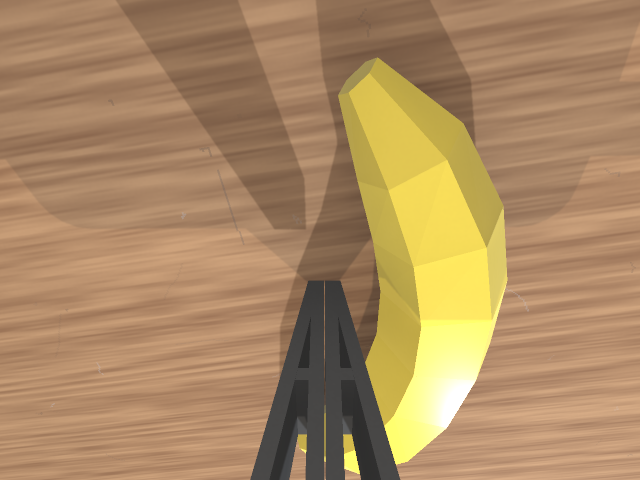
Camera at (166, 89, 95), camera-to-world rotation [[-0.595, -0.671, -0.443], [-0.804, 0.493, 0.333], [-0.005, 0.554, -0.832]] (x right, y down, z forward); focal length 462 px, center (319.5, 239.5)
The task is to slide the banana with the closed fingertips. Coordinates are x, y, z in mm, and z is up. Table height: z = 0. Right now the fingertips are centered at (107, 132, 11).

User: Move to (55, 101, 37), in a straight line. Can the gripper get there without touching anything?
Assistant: No
